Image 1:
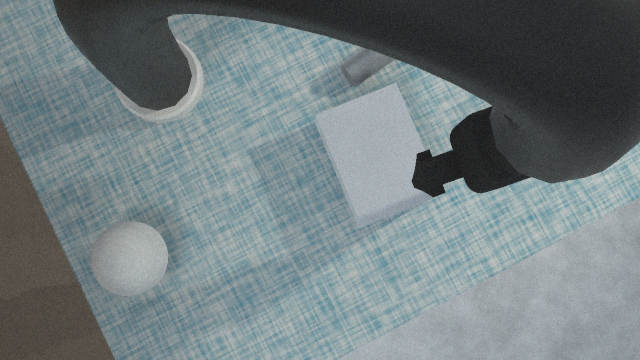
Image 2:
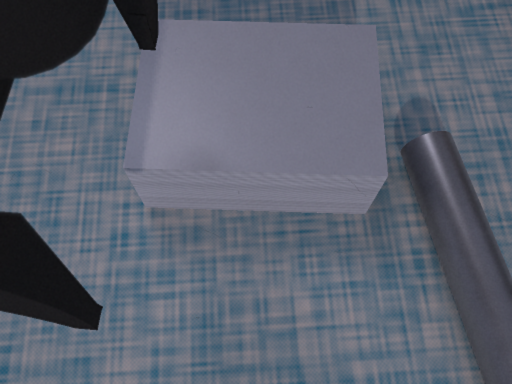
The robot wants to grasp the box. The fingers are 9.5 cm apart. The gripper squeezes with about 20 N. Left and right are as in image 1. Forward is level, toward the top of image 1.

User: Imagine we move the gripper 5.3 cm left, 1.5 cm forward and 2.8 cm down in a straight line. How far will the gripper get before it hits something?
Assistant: All the way
